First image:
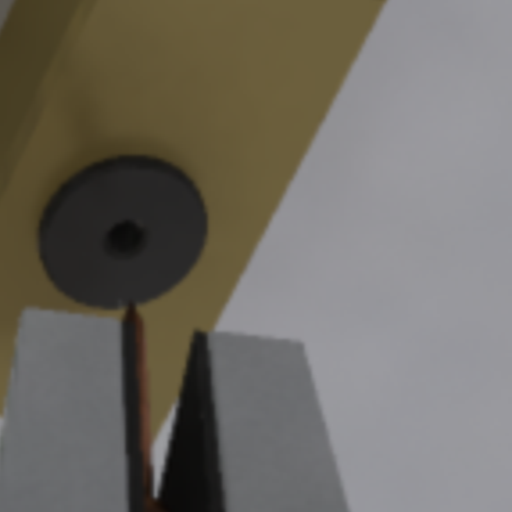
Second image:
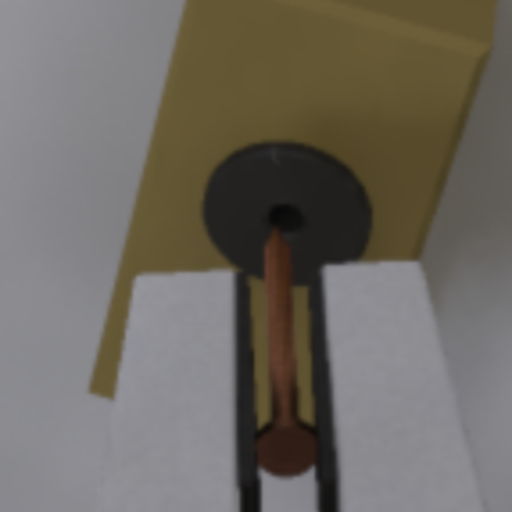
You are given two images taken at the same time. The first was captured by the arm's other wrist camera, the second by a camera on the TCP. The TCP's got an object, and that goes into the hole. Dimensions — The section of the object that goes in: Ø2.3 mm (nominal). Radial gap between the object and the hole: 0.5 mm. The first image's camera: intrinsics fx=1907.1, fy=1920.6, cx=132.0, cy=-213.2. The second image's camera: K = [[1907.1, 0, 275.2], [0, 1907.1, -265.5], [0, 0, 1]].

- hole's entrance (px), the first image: (125, 239)
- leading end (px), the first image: (131, 302)
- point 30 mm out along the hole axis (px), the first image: (210, 468)
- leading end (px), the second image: (275, 227)
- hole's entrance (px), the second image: (285, 221)
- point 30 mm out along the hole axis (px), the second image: (226, 471)
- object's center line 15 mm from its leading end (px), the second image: (281, 341)
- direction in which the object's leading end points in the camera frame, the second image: [-0.03, -0.38, 0.92]
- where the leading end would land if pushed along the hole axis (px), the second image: (284, 193)
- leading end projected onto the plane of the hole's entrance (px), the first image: (119, 270)
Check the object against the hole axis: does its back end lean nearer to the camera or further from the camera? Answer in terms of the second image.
nearer
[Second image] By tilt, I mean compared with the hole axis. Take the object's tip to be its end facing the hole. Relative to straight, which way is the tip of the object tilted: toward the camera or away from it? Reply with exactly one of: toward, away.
away
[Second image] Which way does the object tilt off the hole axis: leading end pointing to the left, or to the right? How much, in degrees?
10.0 deg left
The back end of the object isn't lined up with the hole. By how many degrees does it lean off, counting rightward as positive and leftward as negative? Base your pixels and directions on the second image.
+10.0°
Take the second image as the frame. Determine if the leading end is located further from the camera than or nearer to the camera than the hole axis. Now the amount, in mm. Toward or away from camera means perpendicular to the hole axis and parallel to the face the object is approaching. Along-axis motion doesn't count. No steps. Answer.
3.2 mm nearer
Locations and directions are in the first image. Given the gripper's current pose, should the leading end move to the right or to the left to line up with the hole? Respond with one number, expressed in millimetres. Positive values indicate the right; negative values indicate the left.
1.5
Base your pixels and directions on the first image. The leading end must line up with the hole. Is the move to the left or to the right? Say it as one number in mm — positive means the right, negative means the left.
1.5
